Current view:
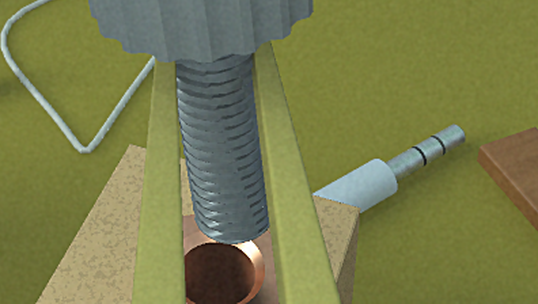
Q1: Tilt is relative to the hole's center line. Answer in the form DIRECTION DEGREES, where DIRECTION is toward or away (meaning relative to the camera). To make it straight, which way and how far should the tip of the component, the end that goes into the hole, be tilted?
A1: away 4

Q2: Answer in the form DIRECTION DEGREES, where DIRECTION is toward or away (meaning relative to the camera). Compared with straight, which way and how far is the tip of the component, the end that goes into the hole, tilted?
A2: toward 4

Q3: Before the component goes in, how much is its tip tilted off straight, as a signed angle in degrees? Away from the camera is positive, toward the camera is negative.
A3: -4°

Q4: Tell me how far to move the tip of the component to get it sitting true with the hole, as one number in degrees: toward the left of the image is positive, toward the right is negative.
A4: 4°

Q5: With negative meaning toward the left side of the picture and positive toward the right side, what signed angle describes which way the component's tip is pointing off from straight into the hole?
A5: +4°

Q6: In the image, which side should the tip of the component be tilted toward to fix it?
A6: Left

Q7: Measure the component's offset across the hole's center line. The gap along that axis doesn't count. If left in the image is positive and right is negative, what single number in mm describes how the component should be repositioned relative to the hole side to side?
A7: +4.3 mm

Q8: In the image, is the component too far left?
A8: No

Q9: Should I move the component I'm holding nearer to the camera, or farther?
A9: I should move it nearer.
